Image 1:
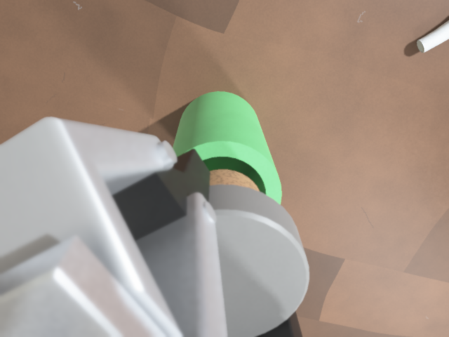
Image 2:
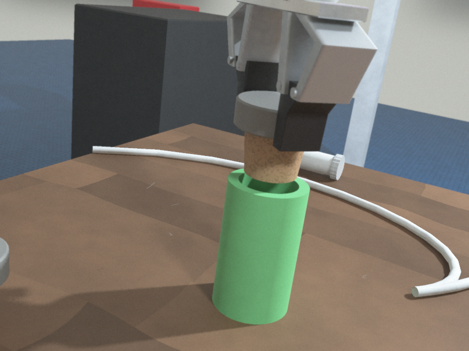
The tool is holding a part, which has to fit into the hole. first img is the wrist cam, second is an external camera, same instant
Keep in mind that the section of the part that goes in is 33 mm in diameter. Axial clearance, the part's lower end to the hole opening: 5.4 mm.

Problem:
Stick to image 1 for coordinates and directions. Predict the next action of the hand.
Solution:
It's lined up and straight, so guide it straight in.
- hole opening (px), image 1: [221, 197]
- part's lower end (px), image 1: [222, 205]
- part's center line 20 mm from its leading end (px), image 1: [222, 238]
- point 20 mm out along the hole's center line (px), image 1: [222, 227]
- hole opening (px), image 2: [268, 182]
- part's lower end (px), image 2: [270, 172]
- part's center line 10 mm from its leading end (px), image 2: [272, 155]
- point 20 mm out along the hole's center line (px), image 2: [274, 147]
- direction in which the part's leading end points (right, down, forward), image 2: [-0.11, 0.93, 0.36]
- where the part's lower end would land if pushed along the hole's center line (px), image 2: [268, 182]
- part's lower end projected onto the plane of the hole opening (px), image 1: [222, 197]

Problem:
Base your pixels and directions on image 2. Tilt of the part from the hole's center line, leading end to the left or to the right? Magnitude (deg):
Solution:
1° right
